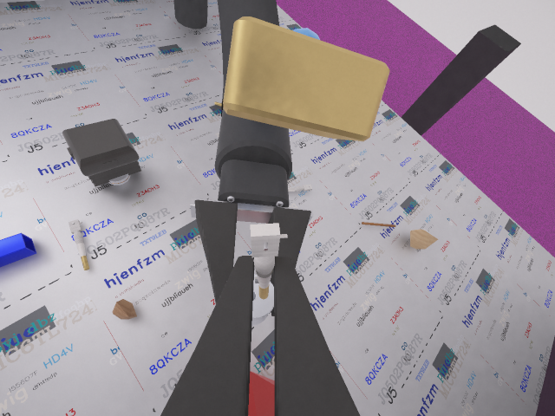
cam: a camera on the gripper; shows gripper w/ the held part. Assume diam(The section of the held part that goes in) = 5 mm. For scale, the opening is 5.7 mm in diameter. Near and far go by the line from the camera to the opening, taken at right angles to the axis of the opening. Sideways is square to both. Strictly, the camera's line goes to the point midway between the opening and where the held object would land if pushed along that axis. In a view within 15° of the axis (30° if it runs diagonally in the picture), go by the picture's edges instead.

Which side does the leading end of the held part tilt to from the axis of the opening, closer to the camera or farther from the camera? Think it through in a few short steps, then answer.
If it were straight, the held part would be seen about 21° from end-on
It's seen about 18° from end-on
Its back end leans 21 - 18 = 3° closer to the camera, so its leading end points farther from the camera
Answer: Farther
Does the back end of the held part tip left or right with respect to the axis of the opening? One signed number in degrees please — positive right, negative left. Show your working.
Leading end at [263, 294]
50 mm back along its center line: [264, 249]
If it were straight, that would be at [287, 250]
The difference has a component of 21.1 px left
At about 2.73 px/mm, that's 21.1 / 2.73 = 7.7 mm
Its back end leans asin(7.7 / 50) = 9° that way, so its leading end points right
Answer: -9
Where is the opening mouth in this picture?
[250, 295]
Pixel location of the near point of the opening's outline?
[248, 300]
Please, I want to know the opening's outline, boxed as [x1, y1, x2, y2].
[245, 290, 255, 300]
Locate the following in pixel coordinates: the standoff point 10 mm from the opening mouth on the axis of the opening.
[253, 289]
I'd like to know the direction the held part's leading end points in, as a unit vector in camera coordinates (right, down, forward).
[-0.05, 0.61, 0.79]
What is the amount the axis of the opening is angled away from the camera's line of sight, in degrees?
19
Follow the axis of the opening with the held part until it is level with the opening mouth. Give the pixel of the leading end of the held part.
[261, 298]
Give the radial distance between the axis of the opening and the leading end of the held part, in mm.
6.2
